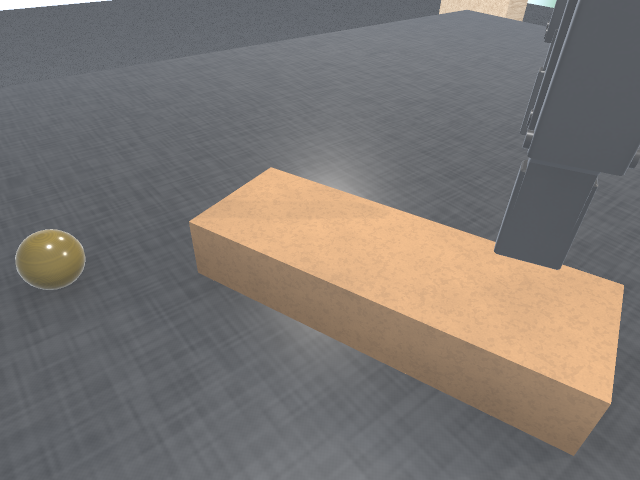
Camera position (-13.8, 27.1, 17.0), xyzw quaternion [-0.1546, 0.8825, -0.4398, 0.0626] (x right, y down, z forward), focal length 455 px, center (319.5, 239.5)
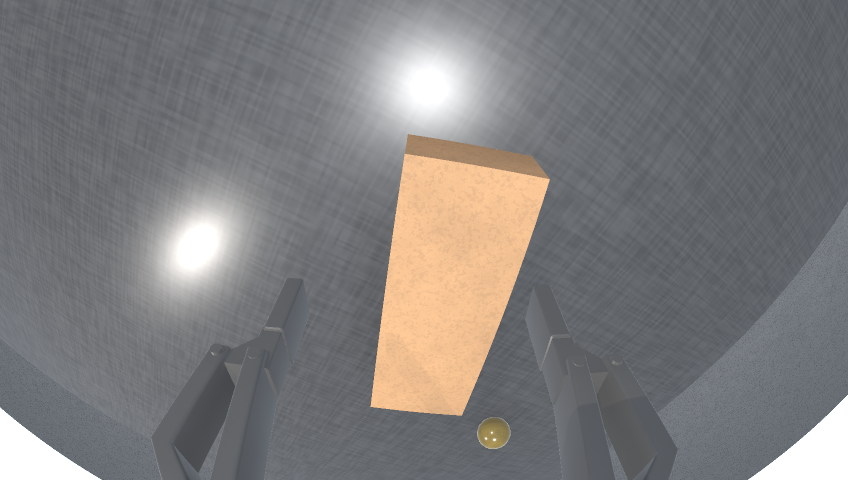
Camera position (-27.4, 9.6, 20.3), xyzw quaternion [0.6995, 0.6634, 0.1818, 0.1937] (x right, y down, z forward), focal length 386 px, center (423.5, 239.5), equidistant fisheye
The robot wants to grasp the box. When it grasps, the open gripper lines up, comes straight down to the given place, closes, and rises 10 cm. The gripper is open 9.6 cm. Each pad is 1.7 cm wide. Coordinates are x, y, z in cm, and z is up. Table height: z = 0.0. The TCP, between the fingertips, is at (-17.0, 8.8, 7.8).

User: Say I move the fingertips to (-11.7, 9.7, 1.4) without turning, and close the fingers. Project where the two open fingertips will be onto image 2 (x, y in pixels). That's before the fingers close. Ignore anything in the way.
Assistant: (364, 297) and (513, 300)

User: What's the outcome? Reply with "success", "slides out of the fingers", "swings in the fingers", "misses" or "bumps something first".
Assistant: success
